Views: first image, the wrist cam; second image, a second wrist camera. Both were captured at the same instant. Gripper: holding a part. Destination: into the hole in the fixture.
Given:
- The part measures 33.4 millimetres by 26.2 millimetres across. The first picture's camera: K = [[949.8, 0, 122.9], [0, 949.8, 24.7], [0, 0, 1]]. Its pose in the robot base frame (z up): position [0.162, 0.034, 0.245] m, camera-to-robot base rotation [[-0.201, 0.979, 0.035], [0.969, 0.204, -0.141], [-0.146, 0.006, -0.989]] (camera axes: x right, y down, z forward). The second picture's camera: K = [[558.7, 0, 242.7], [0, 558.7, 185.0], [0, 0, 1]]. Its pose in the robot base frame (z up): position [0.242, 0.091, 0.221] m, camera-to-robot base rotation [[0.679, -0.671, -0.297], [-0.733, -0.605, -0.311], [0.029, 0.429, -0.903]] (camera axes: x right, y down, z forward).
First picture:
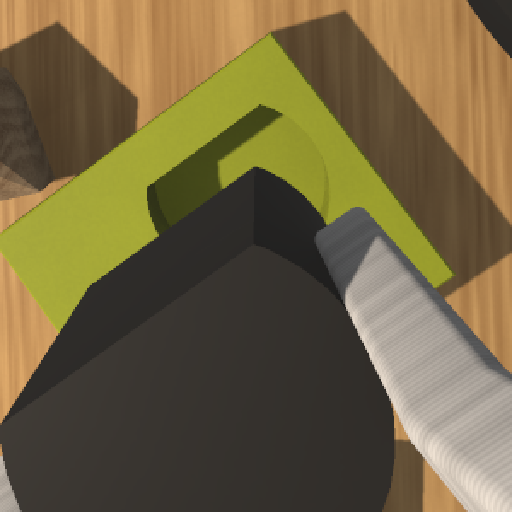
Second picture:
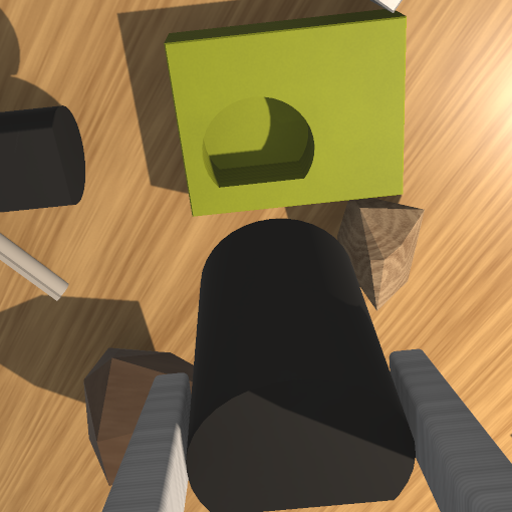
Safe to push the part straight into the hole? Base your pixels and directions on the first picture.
Yes. It's lined up and straight, so slide it straight in.
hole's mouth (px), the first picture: [237, 192]
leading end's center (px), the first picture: [214, 286]
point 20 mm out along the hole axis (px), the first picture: [234, 211]
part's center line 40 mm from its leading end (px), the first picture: [194, 409]
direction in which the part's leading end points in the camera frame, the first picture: [0.14, 0.00, 0.99]
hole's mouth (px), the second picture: [258, 151]
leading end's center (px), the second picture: [277, 285]
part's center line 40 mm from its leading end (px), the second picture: [297, 441]
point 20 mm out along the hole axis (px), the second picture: [261, 176]
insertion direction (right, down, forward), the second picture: [-0.03, -0.43, 0.90]
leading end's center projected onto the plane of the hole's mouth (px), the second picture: [258, 155]
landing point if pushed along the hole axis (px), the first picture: [232, 186]

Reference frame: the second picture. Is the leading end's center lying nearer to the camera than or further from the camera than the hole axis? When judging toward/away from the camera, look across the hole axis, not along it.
further

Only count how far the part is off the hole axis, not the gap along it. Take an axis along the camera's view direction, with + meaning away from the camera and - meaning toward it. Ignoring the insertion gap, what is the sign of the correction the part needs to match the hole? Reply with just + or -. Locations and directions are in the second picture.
-
